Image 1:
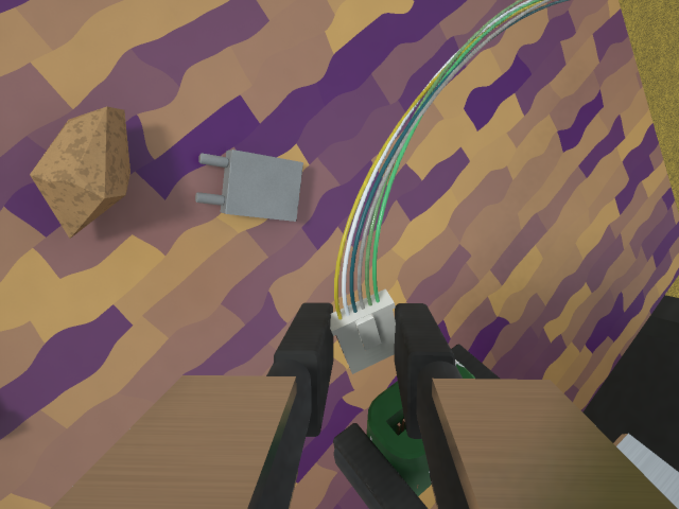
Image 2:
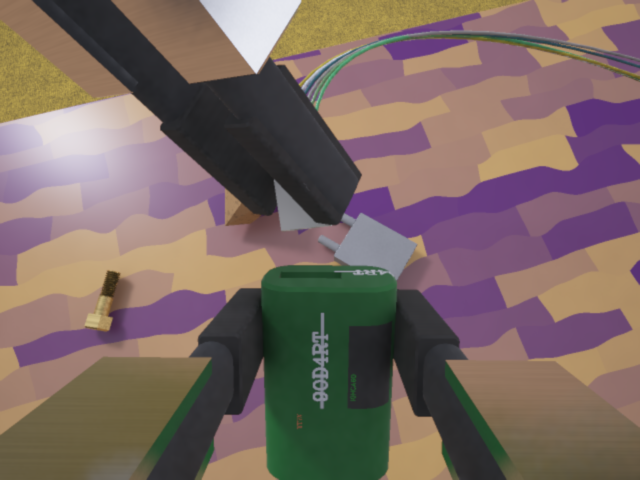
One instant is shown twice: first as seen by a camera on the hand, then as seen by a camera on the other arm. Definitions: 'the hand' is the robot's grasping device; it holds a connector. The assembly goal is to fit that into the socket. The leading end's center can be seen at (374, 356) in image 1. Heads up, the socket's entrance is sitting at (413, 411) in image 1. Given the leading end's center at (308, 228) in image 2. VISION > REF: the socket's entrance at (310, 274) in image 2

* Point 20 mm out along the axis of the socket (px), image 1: (421, 376)
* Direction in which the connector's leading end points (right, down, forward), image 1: [0.21, 0.67, 0.71]
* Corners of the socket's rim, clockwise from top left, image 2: (281, 271), (341, 272), (341, 278), (278, 277)
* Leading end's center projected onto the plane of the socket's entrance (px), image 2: (309, 258)
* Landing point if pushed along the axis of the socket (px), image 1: (373, 371)
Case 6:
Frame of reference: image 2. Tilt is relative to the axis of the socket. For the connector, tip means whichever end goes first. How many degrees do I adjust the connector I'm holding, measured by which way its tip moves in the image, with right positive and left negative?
-8°
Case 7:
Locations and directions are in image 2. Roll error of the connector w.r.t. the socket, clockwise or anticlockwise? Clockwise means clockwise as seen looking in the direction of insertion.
Clockwise
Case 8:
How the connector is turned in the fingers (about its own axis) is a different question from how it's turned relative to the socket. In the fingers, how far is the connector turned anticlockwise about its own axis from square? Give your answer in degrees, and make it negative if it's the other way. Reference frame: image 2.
23
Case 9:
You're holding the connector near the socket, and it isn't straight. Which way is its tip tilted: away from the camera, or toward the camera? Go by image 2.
toward
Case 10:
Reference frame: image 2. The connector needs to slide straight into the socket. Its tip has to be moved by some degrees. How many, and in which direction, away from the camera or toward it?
9 degrees, away from the camera.
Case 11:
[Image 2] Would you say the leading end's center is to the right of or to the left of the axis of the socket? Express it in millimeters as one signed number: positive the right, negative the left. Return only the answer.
-0.4
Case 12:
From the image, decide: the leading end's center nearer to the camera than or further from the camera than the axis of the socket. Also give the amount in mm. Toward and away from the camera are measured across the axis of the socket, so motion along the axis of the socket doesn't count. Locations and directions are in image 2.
Further, 15.8 mm
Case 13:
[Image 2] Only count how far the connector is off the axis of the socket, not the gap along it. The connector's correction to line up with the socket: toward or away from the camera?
Toward
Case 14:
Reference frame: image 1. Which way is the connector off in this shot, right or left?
It's off to the left.
